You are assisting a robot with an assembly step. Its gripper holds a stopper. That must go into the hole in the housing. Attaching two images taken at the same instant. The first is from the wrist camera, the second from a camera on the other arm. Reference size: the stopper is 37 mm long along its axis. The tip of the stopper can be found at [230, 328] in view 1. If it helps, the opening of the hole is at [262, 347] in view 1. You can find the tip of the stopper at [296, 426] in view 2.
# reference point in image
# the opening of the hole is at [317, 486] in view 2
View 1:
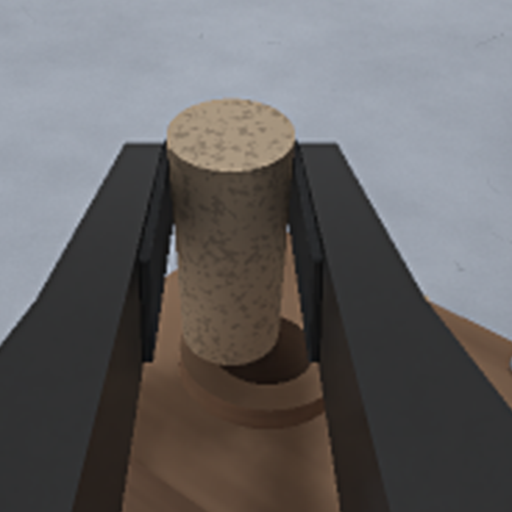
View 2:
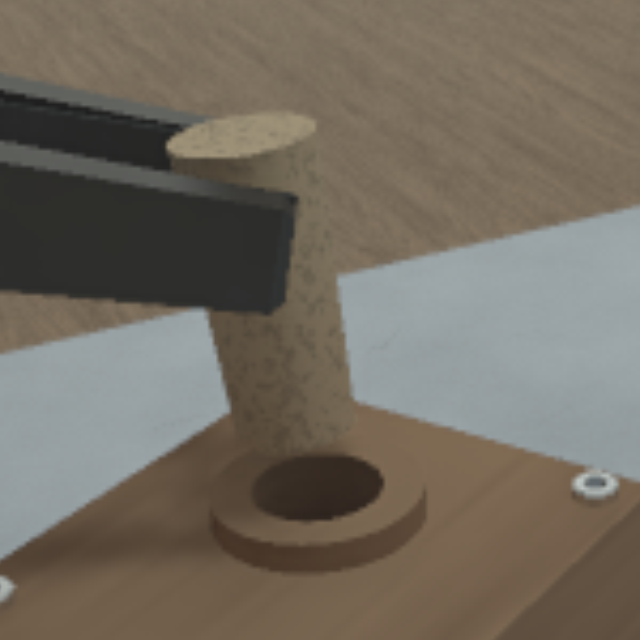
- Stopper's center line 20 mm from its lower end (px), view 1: [230, 229]
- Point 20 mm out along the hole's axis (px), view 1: [273, 247]
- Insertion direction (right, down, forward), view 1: [-0.06, 0.85, 0.53]
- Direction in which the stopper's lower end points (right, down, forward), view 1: [0.00, 0.81, 0.59]
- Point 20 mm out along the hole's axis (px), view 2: [301, 338]
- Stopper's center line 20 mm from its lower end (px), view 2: [267, 273]
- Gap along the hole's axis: 5.6 mm
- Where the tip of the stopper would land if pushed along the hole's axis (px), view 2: [300, 465]
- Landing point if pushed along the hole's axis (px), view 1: [228, 354]

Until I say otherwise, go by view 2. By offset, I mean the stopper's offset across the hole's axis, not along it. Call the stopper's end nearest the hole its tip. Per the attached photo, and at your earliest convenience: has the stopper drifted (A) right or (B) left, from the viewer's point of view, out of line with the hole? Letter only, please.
B

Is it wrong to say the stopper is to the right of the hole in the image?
Yes

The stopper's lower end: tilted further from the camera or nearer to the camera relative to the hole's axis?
Nearer

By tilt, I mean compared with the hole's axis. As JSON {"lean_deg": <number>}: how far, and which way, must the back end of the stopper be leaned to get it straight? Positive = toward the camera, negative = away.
{"lean_deg": 4}

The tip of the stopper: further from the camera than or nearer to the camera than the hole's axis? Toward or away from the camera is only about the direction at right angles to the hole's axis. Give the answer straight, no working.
Further

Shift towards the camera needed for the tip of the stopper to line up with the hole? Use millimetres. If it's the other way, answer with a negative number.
5.5

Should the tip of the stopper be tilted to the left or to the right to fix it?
The tip should be tilted to the left.

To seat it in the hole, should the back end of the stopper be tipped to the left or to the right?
right
